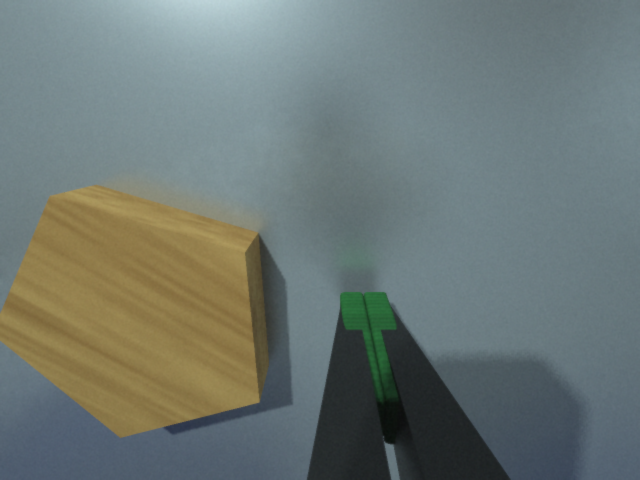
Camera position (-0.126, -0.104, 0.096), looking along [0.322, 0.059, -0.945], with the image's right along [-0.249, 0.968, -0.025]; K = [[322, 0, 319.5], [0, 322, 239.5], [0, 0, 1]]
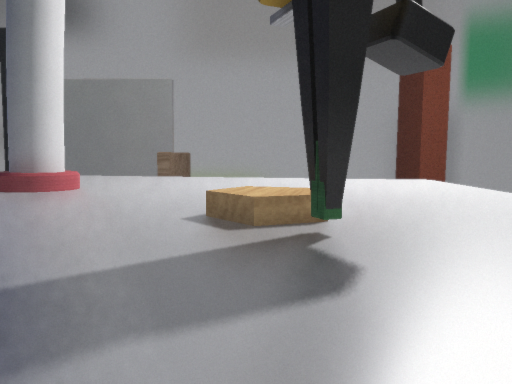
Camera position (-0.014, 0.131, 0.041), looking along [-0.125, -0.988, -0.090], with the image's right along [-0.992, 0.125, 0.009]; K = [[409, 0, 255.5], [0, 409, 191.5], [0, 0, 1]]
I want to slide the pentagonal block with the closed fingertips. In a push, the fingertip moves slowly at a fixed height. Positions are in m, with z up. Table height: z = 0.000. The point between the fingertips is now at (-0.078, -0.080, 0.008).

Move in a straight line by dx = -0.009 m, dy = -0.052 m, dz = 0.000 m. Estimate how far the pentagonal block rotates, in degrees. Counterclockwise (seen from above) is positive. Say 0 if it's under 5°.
24

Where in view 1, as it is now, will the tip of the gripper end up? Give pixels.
(198, 240)

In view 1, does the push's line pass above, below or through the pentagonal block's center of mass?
Above it

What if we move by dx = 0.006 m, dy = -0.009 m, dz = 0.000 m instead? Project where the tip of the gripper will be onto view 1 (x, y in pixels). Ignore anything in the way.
(329, 317)

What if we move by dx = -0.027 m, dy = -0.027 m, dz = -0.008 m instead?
(301, 197)
